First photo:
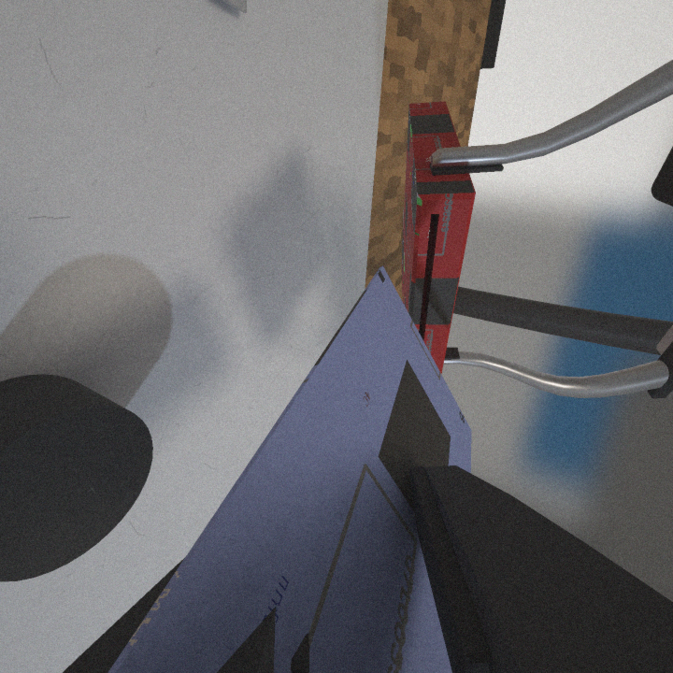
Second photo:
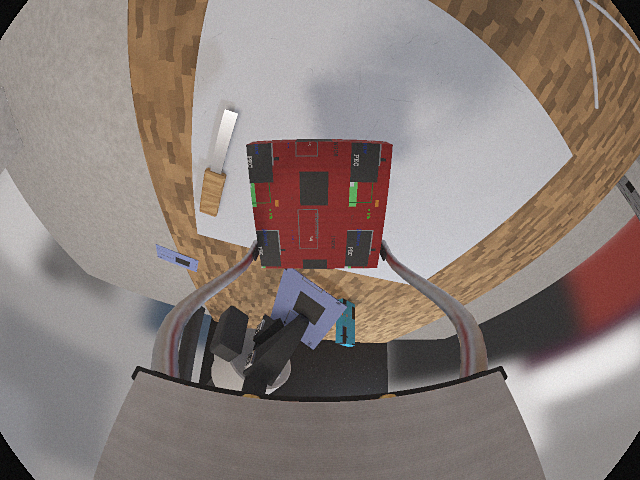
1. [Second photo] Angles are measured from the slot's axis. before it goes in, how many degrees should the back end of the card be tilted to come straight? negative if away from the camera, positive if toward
+11.8°
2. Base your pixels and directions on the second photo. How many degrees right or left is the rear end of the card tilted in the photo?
16.6° left.
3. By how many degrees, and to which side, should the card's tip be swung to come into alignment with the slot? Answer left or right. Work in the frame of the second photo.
16.6 degrees, left
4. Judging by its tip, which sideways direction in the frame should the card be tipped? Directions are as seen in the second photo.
Left
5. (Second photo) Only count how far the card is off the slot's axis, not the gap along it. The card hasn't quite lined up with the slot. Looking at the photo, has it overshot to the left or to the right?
It has overshot to the right.
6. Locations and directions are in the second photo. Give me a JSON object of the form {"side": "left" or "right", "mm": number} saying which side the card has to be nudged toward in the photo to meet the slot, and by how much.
{"side": "left", "mm": 1.8}
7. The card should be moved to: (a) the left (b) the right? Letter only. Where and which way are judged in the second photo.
a
